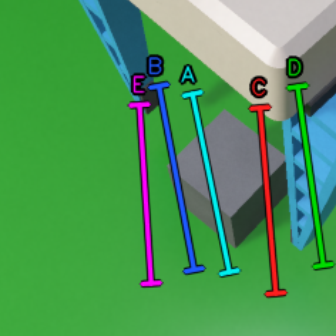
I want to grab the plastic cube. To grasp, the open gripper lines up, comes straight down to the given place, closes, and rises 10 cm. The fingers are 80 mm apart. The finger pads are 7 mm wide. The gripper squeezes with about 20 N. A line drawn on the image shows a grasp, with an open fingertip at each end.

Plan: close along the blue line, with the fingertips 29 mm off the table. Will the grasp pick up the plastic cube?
No.
